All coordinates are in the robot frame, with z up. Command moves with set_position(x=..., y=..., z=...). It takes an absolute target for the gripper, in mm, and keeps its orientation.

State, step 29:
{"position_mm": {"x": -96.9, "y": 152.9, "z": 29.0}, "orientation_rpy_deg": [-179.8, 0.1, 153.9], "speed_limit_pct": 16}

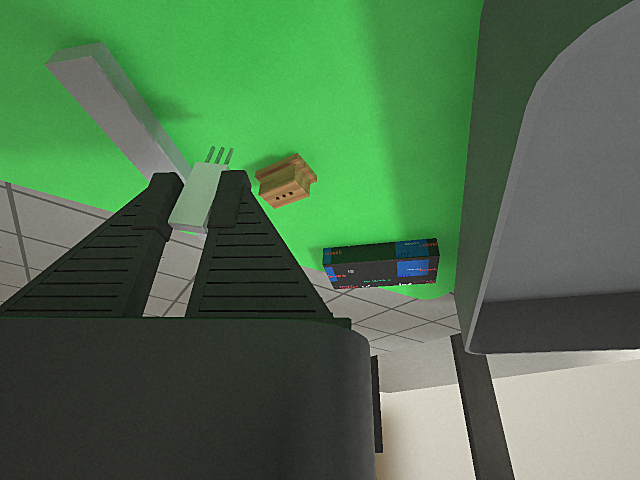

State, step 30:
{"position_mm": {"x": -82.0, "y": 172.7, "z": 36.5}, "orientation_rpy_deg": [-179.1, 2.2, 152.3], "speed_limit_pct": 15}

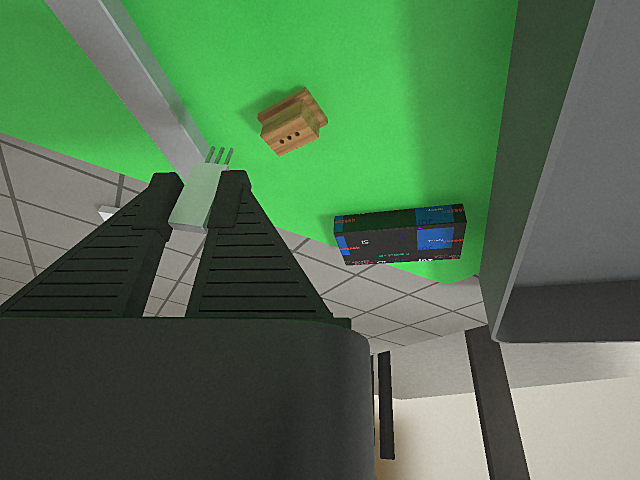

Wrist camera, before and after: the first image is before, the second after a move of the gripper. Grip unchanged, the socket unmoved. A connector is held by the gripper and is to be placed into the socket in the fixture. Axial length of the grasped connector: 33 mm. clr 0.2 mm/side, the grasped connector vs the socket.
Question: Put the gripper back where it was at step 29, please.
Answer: set_position(x=-96.9, y=152.9, z=29.0)
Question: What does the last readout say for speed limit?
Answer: 15%
